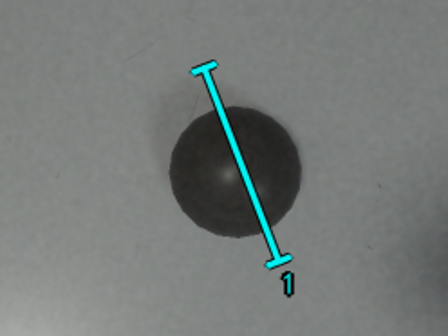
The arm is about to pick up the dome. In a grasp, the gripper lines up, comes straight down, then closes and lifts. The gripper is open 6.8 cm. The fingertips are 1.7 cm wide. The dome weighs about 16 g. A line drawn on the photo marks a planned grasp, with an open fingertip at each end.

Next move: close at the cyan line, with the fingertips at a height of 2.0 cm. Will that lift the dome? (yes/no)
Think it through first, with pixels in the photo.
Open fingertips: (204, 68) and (278, 261)
Way in: clear.
The fingers overlap it by 0.3 cm from their tips.
They meet a corner or a slope.
That's too steep for friction to hold.
Answer: no
